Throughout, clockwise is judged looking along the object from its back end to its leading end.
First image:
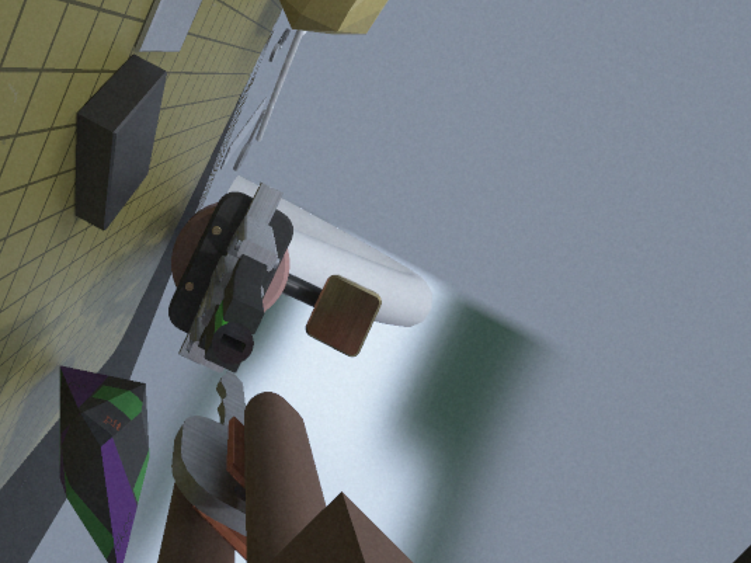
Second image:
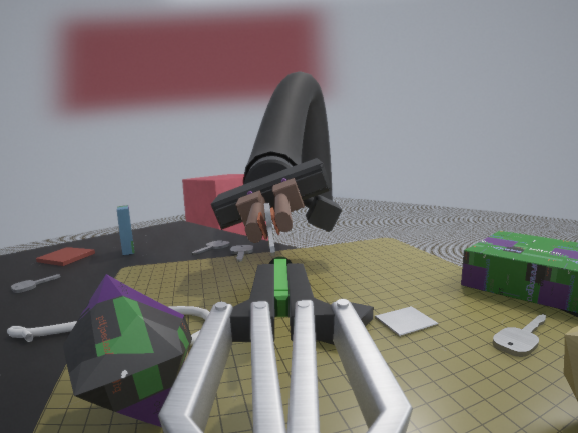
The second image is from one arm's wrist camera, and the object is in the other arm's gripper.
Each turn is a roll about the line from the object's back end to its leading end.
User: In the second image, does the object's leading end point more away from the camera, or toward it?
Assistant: Toward
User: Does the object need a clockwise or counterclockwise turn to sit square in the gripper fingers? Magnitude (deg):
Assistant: 14° clockwise
